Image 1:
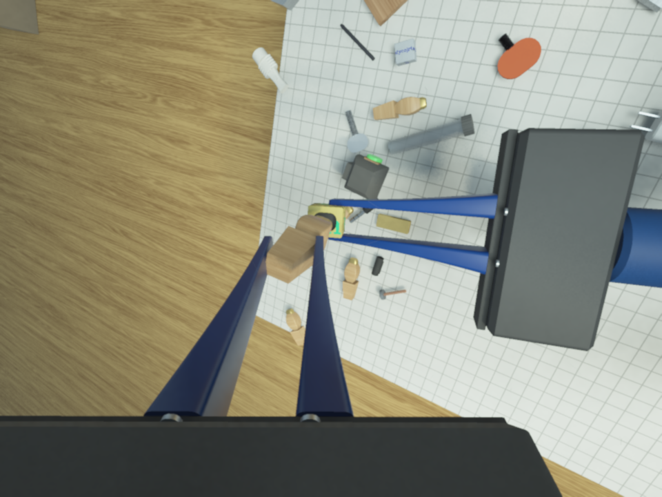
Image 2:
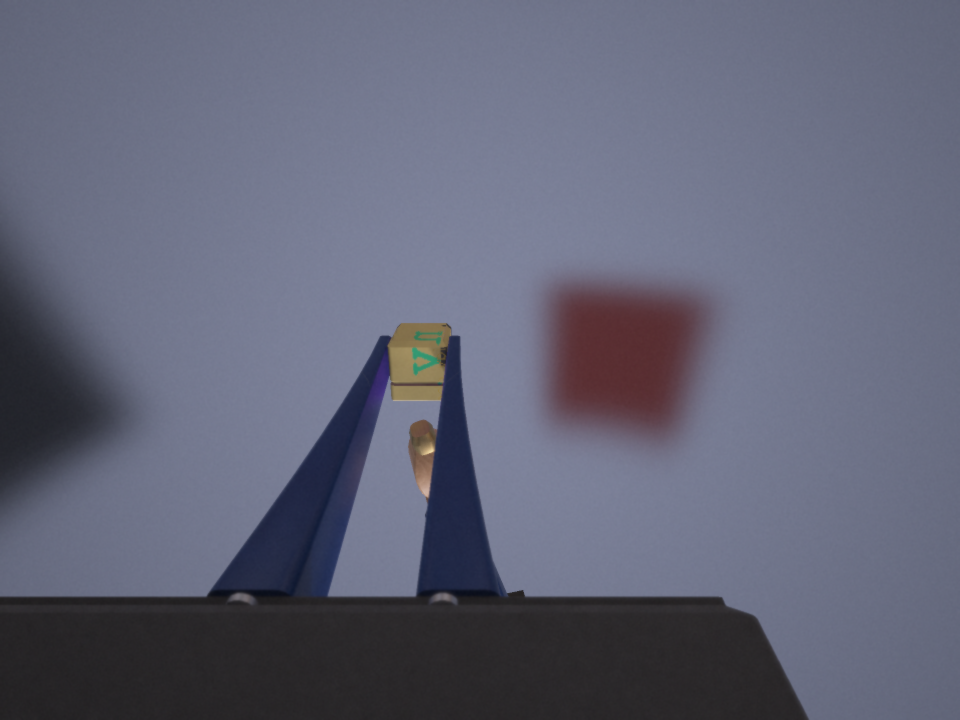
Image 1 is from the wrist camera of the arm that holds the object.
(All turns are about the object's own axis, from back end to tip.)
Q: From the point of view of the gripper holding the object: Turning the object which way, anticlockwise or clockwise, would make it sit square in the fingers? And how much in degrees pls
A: 16° anticlockwise
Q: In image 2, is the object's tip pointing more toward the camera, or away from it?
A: toward
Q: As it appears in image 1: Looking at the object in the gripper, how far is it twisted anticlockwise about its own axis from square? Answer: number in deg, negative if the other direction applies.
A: -16
